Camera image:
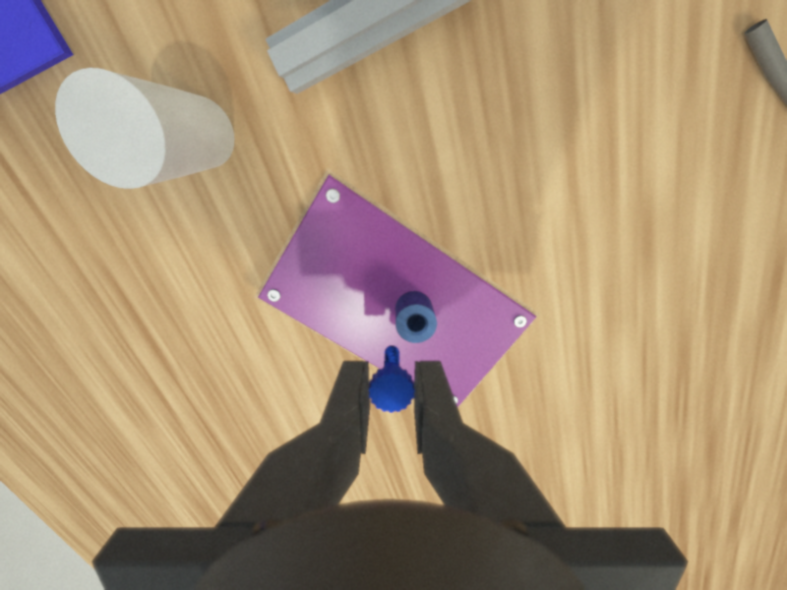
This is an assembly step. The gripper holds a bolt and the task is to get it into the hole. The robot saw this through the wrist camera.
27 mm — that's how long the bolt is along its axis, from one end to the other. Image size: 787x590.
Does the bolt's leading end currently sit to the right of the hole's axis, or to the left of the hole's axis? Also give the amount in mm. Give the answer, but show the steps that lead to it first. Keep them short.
Tip at [391, 351], hole at [416, 324]
Gap along the axis ≈ 0.1 mm
Pushed straight in, it lands at [391, 351]
Its miss has a component of 25.9 px left
Scale that way ≈ 2.65 px/mm
Offset = 25.9 / 2.65 = 9.8 mm
Answer: left, 9.8 mm
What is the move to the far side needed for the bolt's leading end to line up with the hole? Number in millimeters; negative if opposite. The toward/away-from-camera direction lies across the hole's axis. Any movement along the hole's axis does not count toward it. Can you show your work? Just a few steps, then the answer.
Tip at [391, 351], hole at [416, 324]
Gap along the axis ≈ 0.1 mm
Pushed straight in, it lands at [391, 351]
Its miss has a component of 25.5 px to the far side
Scale that way ≈ 2.39 px/mm
Offset = 25.5 / 2.39 = 10.7 mm
Answer: -10.7
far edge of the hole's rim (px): [416, 333]
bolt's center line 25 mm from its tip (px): [391, 389]
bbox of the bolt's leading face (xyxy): [384, 344, 399, 358]
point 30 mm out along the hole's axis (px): [422, 366]
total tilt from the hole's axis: 0°
